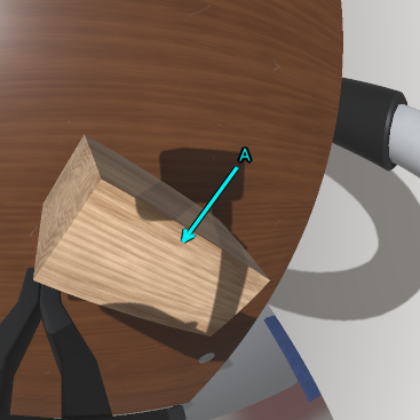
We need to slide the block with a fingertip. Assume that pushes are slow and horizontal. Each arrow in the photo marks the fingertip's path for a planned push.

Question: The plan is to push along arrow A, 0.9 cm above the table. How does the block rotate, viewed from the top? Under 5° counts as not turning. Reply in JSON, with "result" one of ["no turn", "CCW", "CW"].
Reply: {"result": "CW"}

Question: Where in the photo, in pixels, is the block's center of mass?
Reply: (156, 242)

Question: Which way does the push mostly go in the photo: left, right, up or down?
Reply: down

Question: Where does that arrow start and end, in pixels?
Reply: From (236, 168) to (183, 240)
